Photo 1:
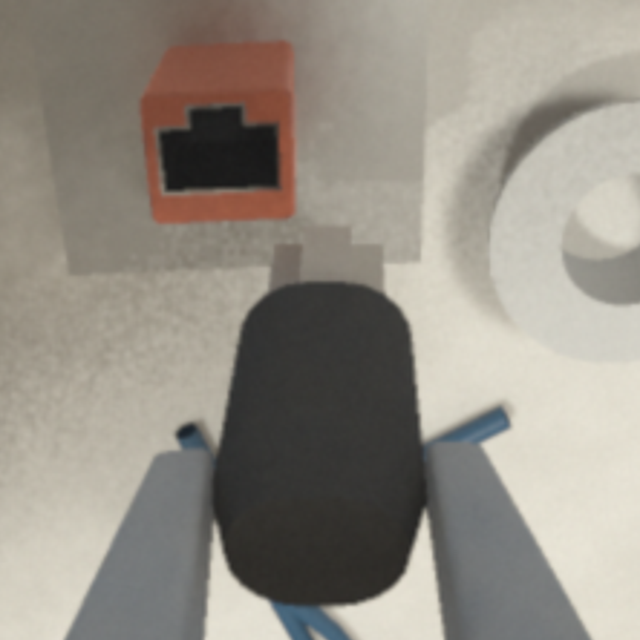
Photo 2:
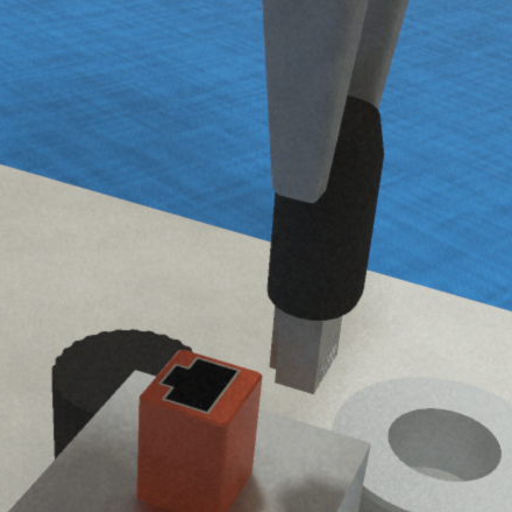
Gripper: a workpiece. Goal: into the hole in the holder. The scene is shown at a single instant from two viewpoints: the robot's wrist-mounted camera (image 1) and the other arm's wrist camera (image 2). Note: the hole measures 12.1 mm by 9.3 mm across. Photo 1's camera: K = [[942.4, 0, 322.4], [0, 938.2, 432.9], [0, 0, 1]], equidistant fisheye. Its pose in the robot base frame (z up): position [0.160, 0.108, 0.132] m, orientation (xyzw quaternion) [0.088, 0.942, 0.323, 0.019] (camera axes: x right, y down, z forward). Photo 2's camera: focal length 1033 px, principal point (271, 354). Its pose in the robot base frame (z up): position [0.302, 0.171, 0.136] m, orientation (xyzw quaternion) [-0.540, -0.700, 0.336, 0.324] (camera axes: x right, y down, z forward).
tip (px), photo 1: (329, 269)
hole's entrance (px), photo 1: (218, 158)
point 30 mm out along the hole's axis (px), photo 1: (189, 299)
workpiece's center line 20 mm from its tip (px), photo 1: (324, 370)
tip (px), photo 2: (306, 369)
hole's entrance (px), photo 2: (202, 384)
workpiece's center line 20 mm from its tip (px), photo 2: (318, 263)
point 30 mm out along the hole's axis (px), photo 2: (213, 211)
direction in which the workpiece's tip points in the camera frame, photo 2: [-0.07, 0.80, 0.60]
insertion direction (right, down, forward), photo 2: [-0.09, 0.82, 0.56]
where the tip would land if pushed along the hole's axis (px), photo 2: (306, 371)
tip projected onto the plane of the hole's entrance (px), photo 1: (329, 267)
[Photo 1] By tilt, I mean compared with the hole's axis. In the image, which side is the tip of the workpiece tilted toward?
Right
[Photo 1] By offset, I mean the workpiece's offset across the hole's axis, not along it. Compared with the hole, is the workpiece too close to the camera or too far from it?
Too far
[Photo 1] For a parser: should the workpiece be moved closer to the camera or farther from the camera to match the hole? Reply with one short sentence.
It should be moved closer to the camera.
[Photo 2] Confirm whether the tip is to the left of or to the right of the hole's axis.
right
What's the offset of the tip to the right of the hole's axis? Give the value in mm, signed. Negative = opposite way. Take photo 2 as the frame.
+16.2
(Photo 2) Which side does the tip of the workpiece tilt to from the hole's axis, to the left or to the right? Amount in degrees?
right, 1°
